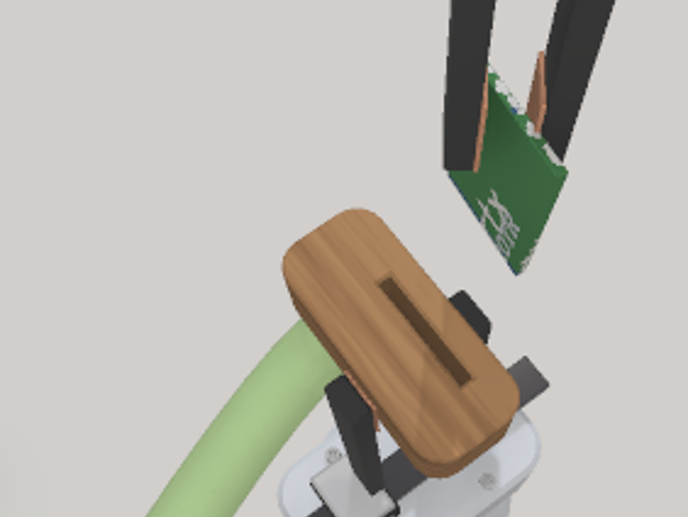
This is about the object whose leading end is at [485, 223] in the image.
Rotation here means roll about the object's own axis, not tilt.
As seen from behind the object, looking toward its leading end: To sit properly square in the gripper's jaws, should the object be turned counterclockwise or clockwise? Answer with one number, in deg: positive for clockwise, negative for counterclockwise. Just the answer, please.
31
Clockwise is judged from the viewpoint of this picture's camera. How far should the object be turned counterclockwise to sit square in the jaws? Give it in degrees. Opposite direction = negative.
-31
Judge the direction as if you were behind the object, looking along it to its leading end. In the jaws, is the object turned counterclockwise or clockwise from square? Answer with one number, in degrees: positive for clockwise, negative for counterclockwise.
-31
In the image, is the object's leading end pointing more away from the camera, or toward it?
away
